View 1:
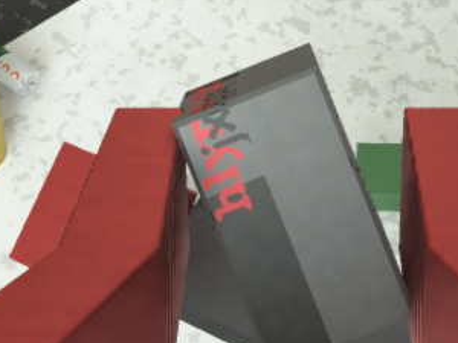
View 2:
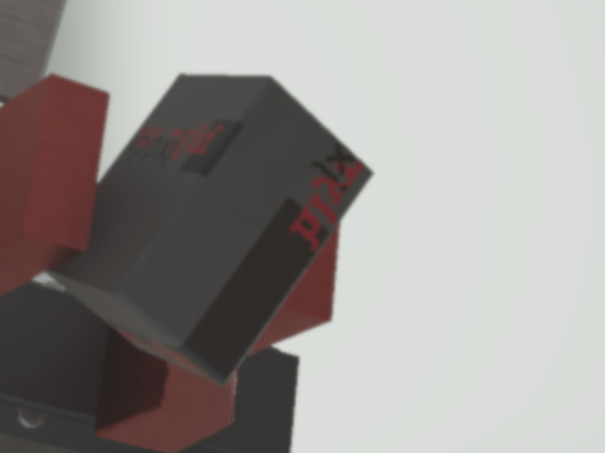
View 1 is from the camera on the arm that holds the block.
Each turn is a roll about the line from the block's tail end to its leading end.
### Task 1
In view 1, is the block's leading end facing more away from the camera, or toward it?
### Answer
away

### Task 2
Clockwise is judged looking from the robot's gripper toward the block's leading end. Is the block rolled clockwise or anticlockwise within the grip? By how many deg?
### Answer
anticlockwise, 22°

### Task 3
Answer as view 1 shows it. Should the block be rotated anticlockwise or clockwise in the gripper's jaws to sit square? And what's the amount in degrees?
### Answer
clockwise, 22°

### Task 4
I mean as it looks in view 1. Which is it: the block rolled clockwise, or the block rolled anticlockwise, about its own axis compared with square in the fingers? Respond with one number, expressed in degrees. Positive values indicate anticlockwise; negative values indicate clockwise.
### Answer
22
